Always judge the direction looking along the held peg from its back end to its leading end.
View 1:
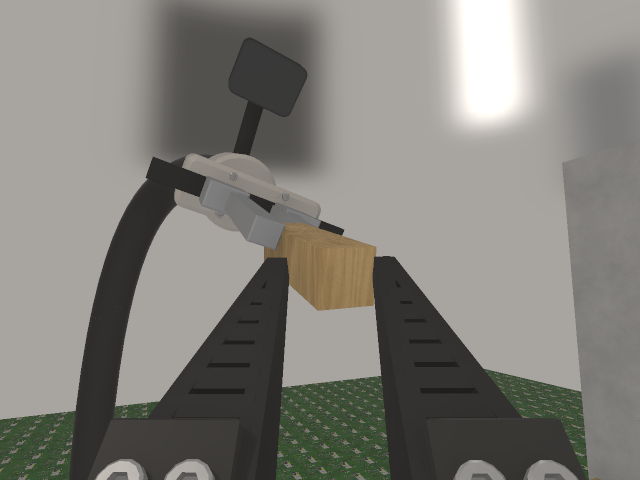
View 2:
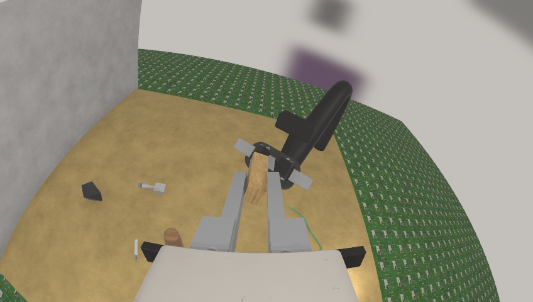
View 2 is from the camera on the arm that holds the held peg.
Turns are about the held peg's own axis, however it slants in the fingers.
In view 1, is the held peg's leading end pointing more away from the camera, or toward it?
Toward

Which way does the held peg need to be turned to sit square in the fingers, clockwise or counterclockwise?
Counterclockwise
